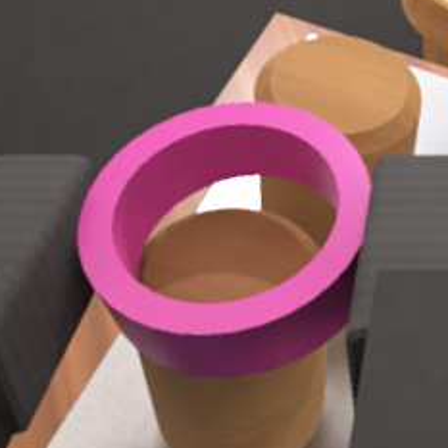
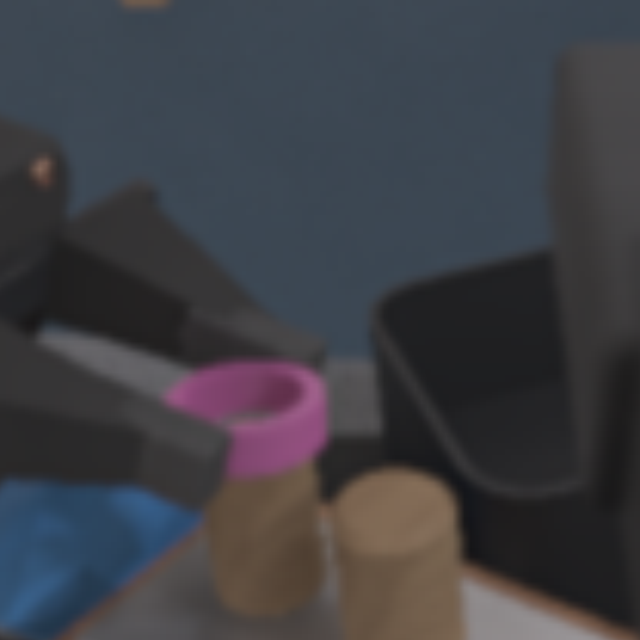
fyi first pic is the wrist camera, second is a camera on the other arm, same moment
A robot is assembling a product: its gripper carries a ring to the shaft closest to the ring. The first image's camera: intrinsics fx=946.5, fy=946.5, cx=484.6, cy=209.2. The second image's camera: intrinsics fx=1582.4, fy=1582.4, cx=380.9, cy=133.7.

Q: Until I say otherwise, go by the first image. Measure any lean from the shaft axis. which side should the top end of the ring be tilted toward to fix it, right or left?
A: right

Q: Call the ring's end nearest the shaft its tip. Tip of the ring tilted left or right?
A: Right

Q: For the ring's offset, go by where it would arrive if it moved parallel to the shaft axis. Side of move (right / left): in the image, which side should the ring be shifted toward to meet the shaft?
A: Left

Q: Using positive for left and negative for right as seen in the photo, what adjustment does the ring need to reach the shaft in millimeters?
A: +1.8 mm

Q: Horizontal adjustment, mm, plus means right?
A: -1.8 mm
